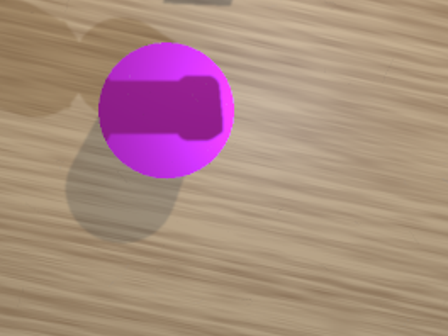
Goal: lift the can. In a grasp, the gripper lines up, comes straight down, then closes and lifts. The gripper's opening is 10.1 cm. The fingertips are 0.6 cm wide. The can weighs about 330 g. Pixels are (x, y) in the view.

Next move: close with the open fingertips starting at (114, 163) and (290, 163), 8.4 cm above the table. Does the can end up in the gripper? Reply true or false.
false
